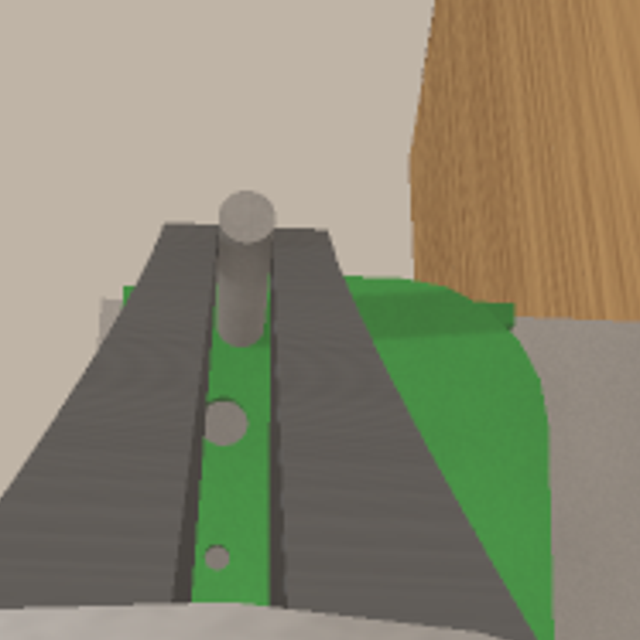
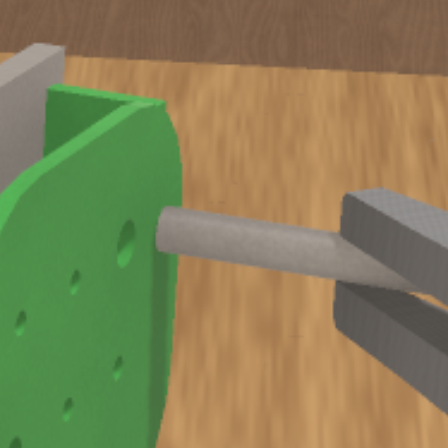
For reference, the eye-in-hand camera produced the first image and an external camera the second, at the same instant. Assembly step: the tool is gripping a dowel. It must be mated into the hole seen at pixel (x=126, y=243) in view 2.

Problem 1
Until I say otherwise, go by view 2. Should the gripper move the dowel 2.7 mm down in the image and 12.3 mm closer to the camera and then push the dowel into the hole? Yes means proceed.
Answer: No. Tilt the dowel's tail end 2.6 degrees closer to the camera, pivoting on its tip. Then make that move, and push it straight in.
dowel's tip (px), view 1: (240, 324)
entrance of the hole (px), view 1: (223, 421)
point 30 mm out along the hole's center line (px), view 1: (224, 362)
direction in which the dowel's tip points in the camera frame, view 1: [-0.01, 0.38, 0.93]
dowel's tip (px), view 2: (163, 228)
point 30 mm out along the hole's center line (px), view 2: (354, 283)
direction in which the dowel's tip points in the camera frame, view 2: [-0.90, -0.18, 0.40]
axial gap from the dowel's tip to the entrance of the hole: 0.3 mm
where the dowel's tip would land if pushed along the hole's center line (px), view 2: (161, 228)
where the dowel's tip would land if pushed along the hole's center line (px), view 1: (240, 325)

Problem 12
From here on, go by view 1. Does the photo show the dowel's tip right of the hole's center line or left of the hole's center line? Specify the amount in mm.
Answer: 2.2 mm right

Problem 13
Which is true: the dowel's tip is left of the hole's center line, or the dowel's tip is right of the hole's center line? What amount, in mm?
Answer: 2.2 mm right
